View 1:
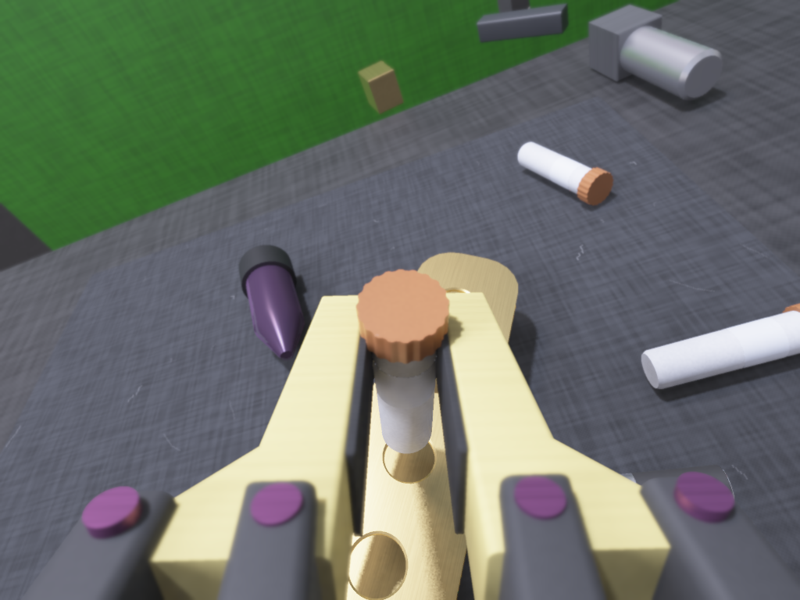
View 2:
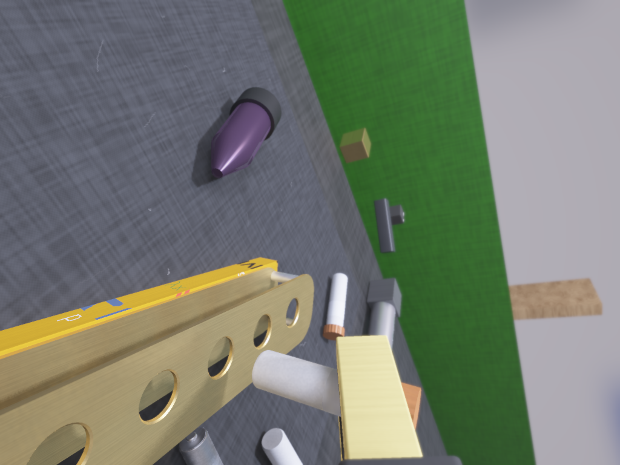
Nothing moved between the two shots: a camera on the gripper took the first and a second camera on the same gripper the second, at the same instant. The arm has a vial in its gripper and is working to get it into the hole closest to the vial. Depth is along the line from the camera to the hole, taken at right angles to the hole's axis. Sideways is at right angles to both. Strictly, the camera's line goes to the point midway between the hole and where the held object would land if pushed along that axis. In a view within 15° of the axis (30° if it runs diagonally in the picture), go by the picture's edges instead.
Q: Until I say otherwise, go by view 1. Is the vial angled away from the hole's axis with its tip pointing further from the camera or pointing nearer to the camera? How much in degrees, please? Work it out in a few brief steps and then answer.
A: If it were straight, the vial would be seen about 24° from end-on
It's seen about 24° from end-on
Its tail end leans 24 - 24 = 0°
So: 0°
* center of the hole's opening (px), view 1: [409, 456]
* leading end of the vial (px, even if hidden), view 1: [406, 430]
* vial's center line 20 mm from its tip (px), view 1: [405, 388]
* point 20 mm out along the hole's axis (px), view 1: [408, 422]
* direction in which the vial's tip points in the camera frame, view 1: [0.02, 0.62, 0.78]
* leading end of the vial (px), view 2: [261, 368]
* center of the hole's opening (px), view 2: [221, 357]
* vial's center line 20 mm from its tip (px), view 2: [320, 386]
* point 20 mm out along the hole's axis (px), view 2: [275, 374]
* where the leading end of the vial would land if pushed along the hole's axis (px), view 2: [222, 355]
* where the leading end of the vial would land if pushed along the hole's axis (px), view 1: [407, 454]
